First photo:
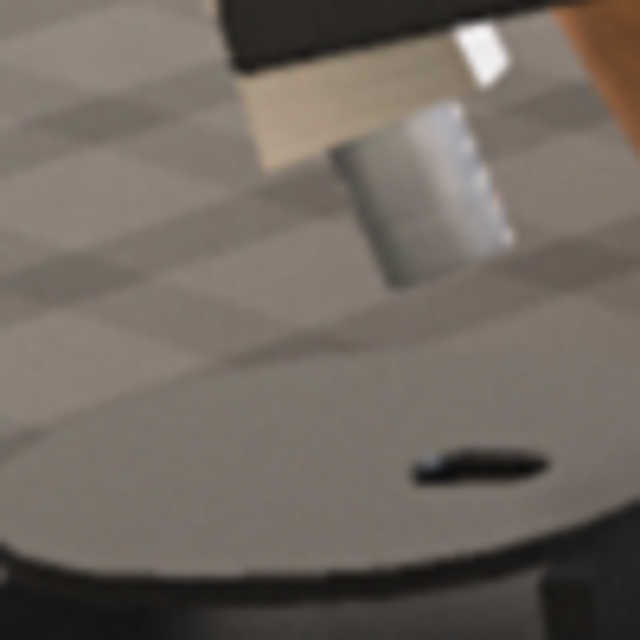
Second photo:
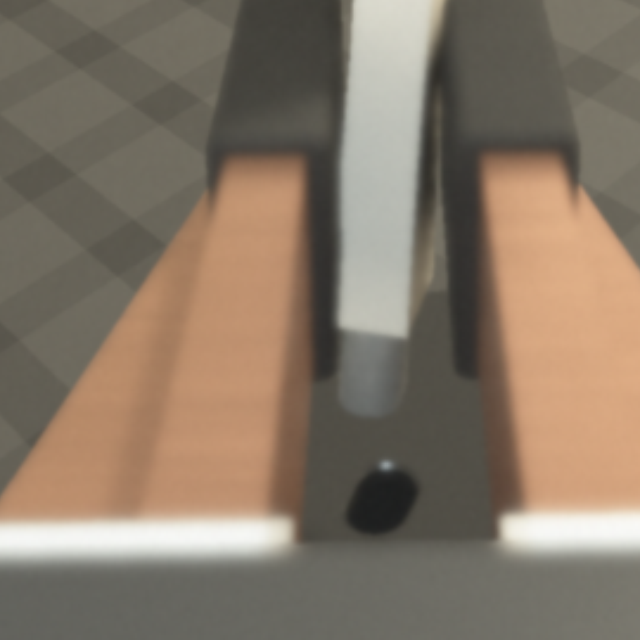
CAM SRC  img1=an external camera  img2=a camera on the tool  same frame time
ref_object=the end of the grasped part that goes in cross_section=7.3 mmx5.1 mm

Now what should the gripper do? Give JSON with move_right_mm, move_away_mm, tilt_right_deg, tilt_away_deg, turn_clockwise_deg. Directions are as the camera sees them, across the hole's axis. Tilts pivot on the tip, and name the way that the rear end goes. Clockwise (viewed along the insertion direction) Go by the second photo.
{"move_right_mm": -0.1, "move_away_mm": 0.1, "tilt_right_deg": -10, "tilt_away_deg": -14, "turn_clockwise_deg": 10}
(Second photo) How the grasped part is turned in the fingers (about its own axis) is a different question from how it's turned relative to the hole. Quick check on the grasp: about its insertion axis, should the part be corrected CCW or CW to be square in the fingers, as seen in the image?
CCW
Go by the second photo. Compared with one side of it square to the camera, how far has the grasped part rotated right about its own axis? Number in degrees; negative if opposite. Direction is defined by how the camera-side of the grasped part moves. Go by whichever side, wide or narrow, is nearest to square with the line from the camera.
-9
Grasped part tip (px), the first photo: (451, 266)
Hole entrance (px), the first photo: (480, 467)
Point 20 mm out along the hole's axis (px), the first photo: (425, 106)
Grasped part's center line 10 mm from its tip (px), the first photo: (376, 91)
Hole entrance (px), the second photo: (381, 497)
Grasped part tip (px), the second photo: (372, 396)
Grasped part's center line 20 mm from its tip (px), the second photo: (391, 164)
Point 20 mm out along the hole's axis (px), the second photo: (362, 310)
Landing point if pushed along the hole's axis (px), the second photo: (382, 498)
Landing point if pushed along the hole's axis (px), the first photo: (481, 466)
